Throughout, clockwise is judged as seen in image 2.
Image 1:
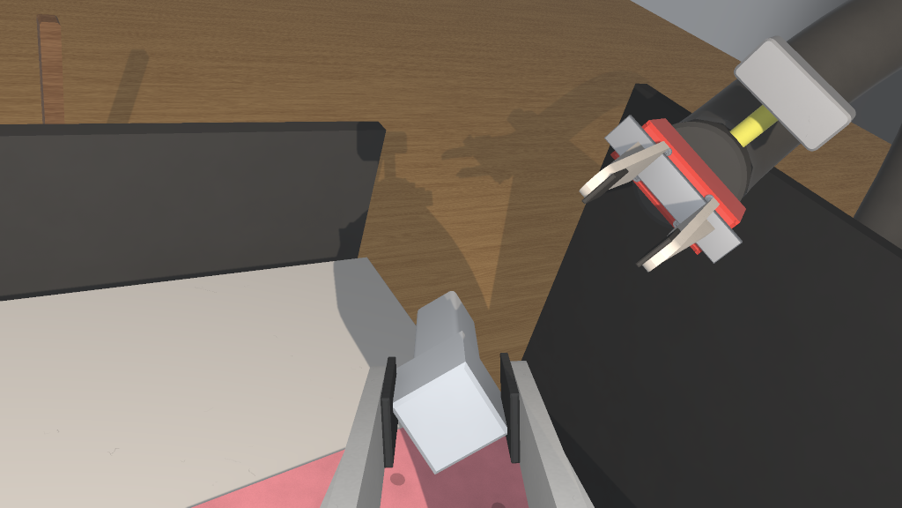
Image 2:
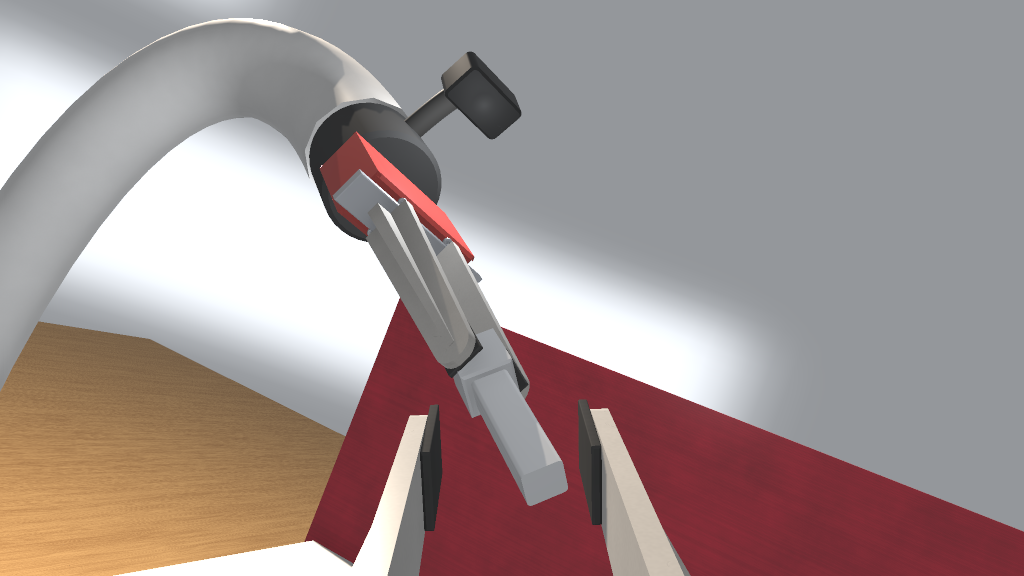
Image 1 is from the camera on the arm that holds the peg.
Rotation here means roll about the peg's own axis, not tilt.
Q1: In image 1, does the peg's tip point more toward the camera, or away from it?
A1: away

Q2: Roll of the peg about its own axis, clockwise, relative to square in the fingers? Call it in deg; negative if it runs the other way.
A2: 29
